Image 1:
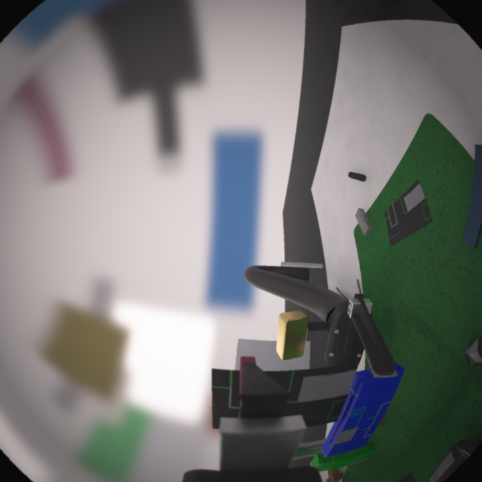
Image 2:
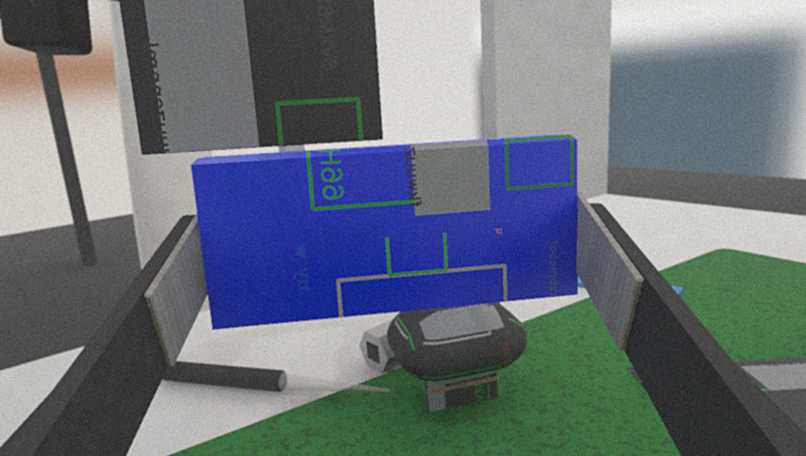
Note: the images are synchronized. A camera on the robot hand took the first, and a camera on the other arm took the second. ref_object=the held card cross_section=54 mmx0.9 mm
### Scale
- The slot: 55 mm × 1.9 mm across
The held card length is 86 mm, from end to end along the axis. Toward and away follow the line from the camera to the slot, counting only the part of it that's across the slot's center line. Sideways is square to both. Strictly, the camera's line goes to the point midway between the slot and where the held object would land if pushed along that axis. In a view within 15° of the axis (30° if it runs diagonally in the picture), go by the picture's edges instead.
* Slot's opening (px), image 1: (340, 421)
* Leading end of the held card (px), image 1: (347, 395)
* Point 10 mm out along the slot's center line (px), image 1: (327, 424)
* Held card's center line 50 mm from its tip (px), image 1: (273, 405)
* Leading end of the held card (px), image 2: (265, 147)
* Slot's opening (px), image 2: (377, 146)
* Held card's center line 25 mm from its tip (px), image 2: (253, 32)
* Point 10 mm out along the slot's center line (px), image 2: (374, 103)
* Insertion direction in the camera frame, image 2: [0.06, 0.98, 0.18]
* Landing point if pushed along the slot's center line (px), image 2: (266, 153)
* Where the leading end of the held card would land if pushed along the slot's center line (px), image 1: (349, 394)
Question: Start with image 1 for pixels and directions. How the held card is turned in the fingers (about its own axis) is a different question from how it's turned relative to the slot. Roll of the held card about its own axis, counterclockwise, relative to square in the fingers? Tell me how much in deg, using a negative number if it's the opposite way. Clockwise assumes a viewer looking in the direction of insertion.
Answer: 0
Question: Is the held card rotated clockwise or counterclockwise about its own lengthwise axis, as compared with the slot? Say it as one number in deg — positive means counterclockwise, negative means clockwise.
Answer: 0
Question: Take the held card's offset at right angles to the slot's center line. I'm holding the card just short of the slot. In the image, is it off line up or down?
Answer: up
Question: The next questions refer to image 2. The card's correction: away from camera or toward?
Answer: Away from the camera.
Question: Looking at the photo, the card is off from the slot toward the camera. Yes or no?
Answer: Yes
